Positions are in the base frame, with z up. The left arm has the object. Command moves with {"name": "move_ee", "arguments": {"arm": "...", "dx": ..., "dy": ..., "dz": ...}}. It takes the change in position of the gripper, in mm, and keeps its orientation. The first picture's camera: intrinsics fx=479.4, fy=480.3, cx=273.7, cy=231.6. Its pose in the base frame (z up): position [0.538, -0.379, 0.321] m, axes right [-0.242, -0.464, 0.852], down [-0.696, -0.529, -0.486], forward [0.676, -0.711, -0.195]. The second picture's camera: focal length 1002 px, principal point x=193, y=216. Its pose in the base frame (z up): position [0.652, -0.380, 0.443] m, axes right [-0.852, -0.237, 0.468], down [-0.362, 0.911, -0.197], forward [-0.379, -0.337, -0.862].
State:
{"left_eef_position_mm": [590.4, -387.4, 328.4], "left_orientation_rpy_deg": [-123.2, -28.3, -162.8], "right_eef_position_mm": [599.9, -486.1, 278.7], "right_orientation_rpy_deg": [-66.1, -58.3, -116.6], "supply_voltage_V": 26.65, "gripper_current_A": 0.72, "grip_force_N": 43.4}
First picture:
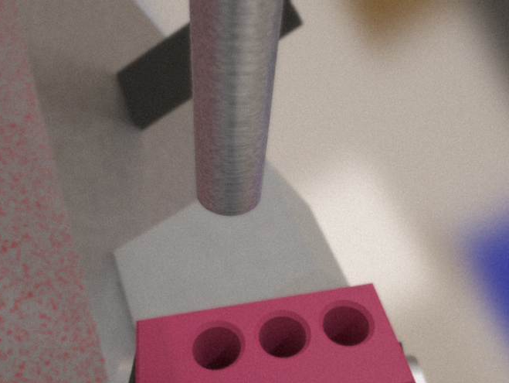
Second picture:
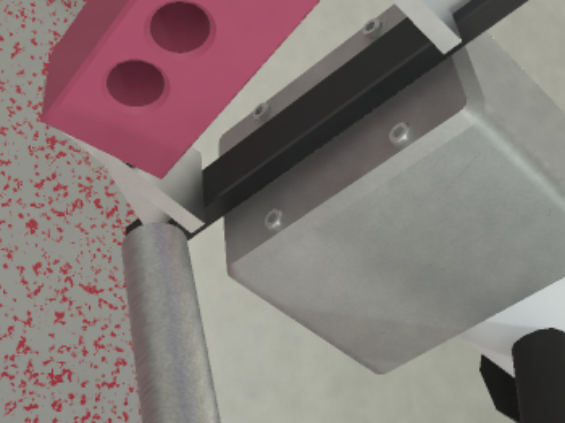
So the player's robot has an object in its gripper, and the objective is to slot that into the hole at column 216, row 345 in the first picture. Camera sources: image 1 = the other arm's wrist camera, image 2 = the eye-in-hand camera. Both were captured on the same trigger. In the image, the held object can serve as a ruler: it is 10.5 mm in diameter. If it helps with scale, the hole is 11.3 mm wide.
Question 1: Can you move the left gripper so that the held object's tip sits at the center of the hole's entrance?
{"name": "move_ee", "arguments": {"arm": "left", "dx": 1.5, "dy": -37.9, "dz": -27.4}}
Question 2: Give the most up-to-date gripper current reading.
0.72 A
